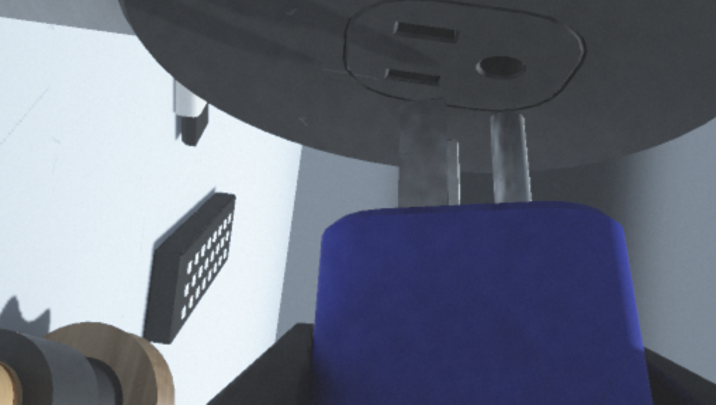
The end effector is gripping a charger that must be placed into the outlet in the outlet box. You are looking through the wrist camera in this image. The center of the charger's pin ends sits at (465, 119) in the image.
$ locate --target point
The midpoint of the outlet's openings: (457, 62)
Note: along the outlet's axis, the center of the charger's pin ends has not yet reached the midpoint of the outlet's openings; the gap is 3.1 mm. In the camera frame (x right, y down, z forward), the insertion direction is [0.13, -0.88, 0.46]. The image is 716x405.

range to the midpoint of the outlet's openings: 9.1 cm
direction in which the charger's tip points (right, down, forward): [0.05, -0.84, 0.54]
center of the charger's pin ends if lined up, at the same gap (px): (456, 82)
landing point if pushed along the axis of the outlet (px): (466, 100)
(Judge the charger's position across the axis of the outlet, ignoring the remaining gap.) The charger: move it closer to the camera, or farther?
Closer
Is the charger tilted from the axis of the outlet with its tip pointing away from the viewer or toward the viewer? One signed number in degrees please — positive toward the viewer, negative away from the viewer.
-5
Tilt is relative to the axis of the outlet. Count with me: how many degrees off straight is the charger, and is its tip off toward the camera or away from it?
5 degrees, away from the camera.
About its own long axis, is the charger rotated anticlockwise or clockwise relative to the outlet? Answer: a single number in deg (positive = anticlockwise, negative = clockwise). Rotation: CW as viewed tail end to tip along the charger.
18
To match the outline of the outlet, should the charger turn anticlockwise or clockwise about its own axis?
clockwise
